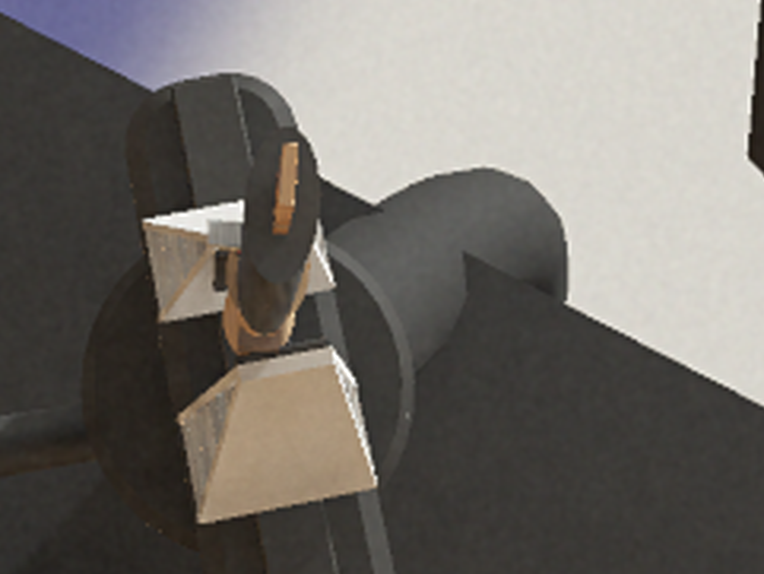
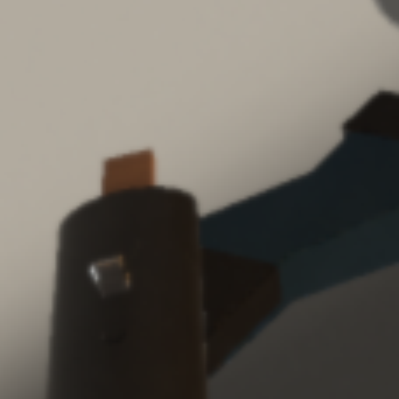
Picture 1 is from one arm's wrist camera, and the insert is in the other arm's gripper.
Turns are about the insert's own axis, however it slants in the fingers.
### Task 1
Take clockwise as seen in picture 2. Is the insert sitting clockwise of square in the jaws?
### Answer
No
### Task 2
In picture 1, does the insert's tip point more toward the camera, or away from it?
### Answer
Toward
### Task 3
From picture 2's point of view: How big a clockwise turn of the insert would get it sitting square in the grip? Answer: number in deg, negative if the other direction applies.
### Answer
16
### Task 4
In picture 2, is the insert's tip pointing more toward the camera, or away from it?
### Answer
Away
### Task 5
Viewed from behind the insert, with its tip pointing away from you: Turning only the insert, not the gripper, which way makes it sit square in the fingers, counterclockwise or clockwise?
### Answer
Clockwise
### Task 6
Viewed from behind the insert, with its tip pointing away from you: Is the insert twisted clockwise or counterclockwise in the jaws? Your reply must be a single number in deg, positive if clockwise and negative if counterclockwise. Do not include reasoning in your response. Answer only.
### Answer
-16
